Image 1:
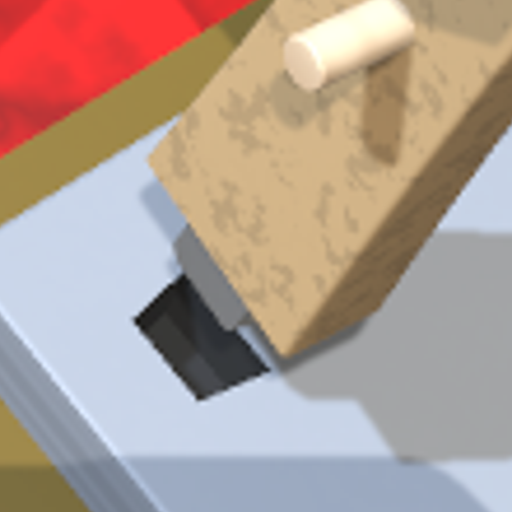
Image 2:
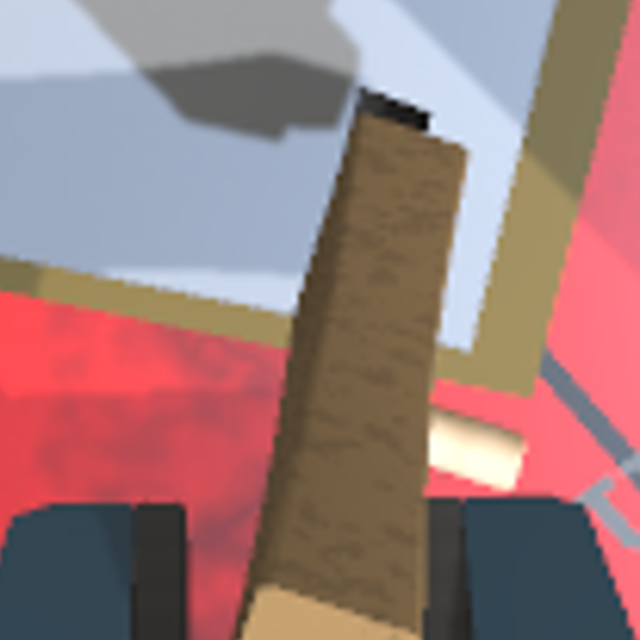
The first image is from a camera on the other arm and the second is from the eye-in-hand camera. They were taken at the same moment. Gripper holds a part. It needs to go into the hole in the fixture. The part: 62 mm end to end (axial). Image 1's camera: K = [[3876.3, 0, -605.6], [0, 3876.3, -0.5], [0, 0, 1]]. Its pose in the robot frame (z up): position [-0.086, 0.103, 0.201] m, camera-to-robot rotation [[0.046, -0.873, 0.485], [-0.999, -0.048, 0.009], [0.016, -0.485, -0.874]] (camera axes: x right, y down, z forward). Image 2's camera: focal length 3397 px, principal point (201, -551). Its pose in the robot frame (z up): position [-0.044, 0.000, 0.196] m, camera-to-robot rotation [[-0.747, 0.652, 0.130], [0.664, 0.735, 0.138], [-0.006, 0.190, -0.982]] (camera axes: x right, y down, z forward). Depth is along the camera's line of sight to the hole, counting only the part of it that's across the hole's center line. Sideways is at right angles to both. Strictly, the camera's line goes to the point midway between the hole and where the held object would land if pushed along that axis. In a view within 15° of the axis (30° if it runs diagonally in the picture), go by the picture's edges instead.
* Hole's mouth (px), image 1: (196, 340)
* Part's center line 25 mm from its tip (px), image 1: (405, 45)
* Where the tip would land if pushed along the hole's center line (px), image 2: (380, 151)
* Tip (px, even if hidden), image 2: (386, 200)
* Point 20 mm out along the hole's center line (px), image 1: (278, 170)

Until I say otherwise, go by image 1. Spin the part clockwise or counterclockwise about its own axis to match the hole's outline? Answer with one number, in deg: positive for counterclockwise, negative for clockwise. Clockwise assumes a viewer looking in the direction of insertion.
4

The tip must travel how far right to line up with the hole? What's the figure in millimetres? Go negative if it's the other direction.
0
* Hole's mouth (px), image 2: (383, 150)

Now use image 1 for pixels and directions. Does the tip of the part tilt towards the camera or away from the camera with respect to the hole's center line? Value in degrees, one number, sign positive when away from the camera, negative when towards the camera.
-4

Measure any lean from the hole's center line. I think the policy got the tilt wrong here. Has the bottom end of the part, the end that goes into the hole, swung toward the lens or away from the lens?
toward
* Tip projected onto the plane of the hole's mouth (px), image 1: (198, 337)

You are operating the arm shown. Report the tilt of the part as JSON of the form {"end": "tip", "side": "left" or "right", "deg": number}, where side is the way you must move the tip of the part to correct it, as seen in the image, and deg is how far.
{"end": "tip", "side": "right", "deg": 6}
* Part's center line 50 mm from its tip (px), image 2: (319, 609)
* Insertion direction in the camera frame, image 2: [0.01, -0.19, 0.98]
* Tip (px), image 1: (224, 282)
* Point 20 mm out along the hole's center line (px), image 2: (401, 305)

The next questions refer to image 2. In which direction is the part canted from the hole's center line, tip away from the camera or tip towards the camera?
Away

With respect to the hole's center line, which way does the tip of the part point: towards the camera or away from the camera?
Away
